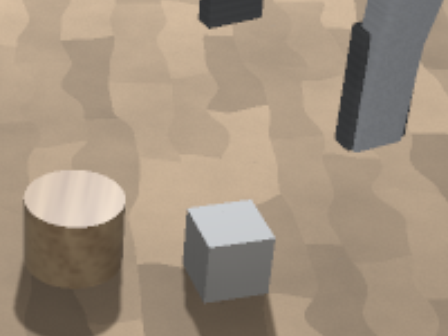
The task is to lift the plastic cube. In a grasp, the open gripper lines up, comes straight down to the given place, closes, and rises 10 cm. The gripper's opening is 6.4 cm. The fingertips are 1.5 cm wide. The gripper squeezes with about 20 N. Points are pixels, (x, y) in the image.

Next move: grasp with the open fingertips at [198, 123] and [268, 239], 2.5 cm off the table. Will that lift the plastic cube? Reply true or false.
false
